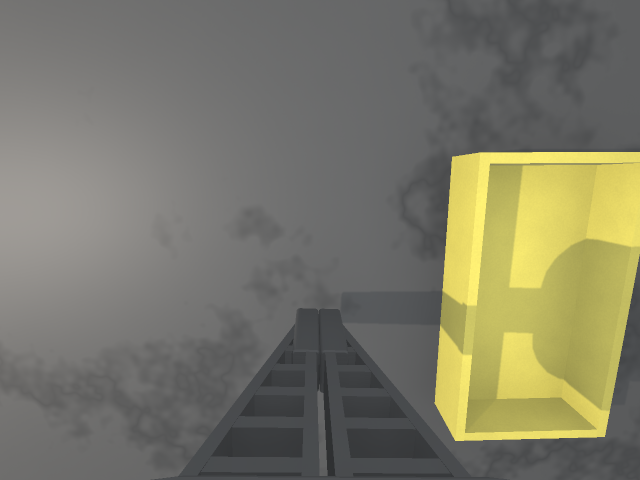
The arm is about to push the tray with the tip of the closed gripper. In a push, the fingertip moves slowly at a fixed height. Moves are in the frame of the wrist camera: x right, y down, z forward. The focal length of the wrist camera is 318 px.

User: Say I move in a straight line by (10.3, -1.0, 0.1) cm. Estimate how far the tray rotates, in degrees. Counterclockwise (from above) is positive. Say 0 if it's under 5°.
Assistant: 0

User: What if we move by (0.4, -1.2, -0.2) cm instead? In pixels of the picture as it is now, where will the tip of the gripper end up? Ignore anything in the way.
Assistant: (327, 298)

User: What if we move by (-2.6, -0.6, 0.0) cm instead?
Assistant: (256, 312)

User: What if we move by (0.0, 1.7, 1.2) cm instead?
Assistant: (318, 353)

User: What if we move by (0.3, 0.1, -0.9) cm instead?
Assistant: (325, 332)
